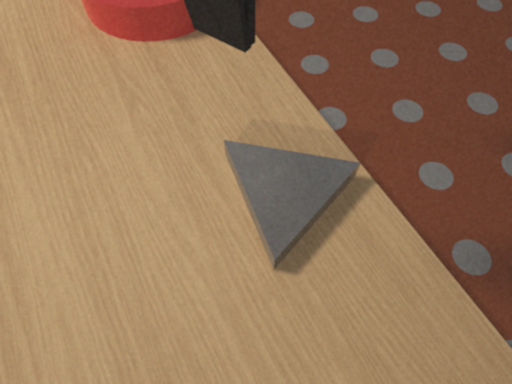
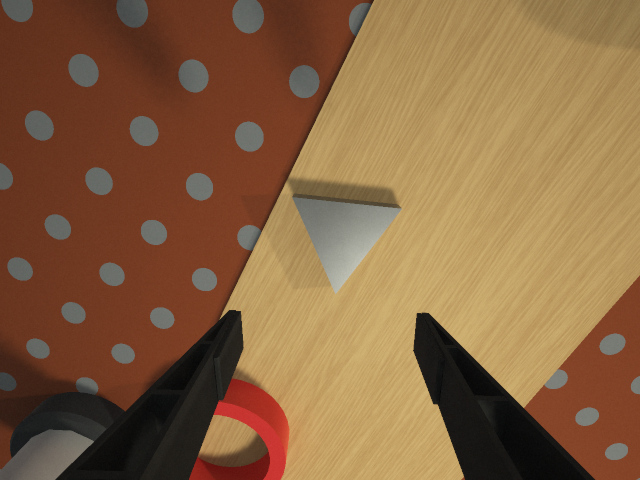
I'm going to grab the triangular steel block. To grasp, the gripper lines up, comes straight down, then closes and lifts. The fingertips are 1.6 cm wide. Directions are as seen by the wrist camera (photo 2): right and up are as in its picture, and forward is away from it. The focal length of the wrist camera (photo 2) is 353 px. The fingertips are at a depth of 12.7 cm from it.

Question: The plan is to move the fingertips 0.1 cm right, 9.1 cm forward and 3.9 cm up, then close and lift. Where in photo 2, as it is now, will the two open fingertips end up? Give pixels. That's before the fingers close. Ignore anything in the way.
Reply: [276, 228] and [376, 229]

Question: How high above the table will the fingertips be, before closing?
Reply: 0.5 cm

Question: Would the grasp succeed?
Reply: No.
